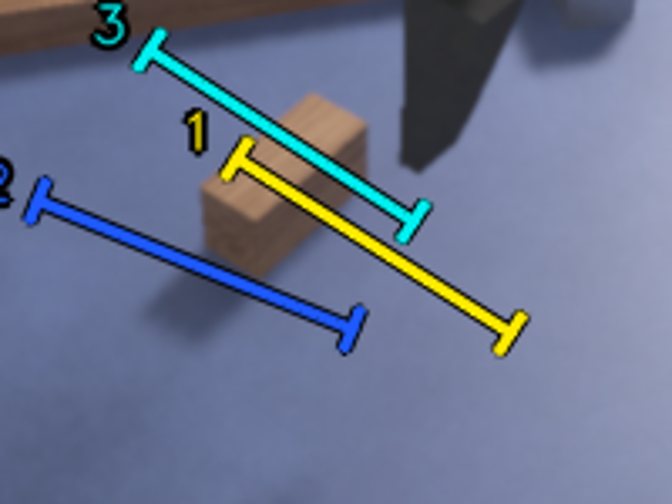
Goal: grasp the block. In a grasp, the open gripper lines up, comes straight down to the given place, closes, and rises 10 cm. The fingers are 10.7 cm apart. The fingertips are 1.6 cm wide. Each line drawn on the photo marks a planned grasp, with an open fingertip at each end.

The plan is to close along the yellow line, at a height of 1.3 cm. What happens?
It's held firmly, and lifts cleanly.
